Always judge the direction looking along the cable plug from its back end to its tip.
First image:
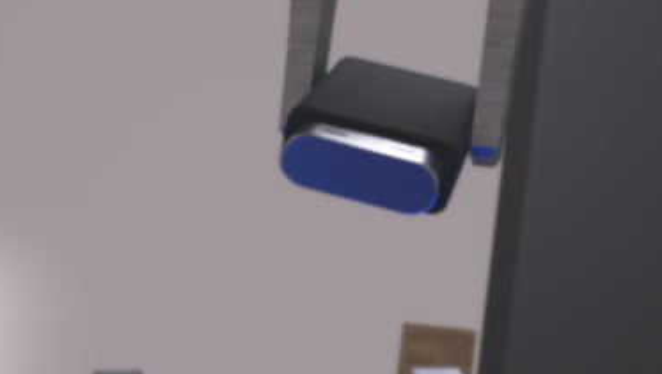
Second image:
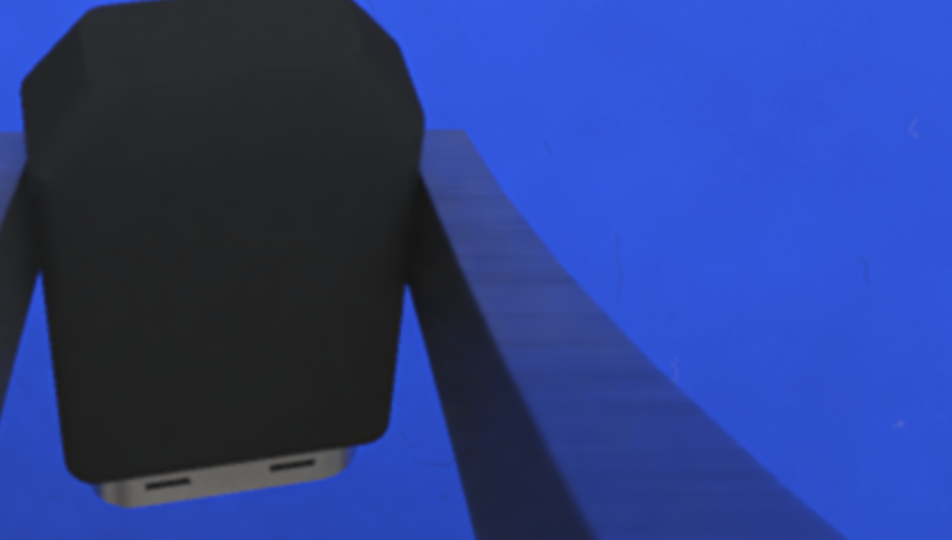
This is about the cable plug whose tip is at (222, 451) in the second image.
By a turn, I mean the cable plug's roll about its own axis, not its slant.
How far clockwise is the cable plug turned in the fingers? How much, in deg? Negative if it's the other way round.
-9

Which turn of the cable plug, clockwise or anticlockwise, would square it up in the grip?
clockwise

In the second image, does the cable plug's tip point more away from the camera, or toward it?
away
